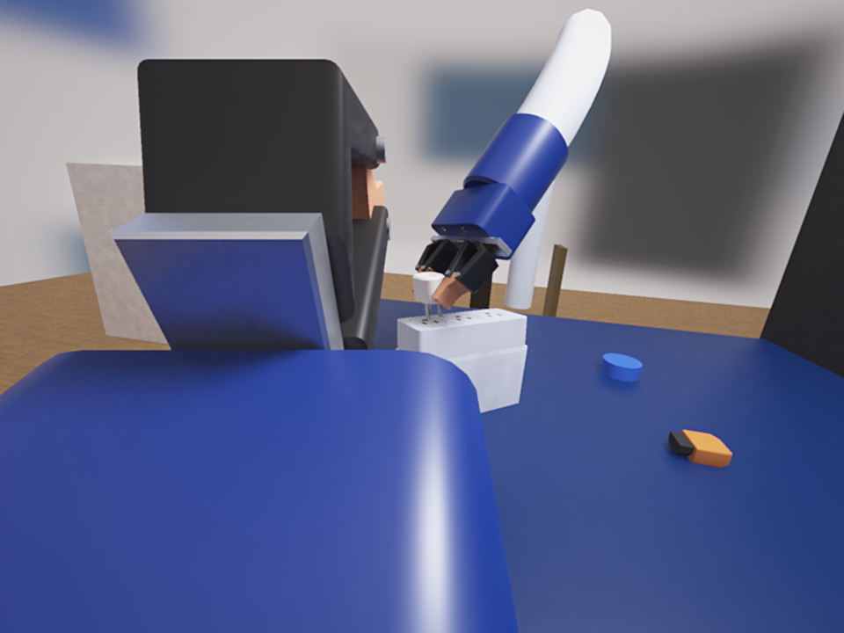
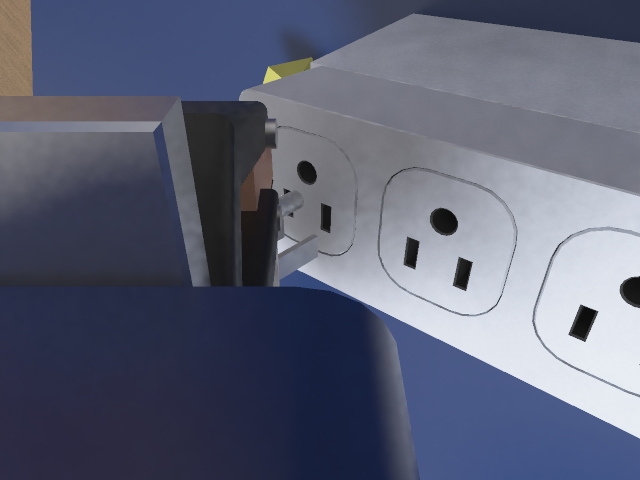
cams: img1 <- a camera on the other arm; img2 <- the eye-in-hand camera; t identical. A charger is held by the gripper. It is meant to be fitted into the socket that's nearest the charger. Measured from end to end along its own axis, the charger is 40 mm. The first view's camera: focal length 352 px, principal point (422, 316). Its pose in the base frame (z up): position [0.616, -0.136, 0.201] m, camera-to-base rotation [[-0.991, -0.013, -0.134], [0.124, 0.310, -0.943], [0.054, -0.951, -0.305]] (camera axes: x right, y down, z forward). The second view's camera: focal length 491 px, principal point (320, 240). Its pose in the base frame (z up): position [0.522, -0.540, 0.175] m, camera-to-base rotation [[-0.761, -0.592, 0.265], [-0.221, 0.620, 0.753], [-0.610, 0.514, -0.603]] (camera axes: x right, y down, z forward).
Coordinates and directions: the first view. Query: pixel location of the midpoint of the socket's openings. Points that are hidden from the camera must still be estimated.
(427, 321)
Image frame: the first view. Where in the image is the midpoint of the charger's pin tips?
(431, 316)
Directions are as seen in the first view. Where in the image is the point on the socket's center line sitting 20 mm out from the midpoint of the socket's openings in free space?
(428, 300)
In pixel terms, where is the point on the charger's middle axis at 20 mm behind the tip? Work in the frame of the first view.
(430, 296)
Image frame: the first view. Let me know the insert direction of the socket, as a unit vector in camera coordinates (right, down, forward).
[-0.01, 0.98, 0.21]
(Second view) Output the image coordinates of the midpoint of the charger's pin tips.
(299, 218)
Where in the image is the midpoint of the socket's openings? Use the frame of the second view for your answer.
(306, 193)
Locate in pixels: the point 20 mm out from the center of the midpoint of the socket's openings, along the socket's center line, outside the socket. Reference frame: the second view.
(252, 225)
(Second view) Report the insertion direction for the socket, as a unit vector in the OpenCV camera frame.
[0.61, -0.43, 0.66]
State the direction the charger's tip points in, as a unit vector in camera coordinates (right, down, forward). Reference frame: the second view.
[0.70, -0.41, 0.59]
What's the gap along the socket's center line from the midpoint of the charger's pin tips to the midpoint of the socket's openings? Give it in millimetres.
5.2 mm
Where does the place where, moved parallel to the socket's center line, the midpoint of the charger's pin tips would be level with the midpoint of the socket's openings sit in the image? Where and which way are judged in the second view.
(311, 210)
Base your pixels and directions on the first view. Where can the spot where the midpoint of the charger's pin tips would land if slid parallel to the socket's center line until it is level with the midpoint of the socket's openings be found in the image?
(431, 322)
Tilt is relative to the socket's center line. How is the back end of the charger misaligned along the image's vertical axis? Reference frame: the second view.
Tilted up
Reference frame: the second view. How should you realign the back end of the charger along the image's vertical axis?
Tilt it down
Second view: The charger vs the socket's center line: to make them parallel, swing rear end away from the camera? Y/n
no
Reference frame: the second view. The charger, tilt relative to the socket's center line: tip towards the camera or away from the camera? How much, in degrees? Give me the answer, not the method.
6° towards
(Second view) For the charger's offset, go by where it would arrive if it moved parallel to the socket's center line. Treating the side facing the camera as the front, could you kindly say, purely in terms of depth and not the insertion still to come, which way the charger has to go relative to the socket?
Toward the front
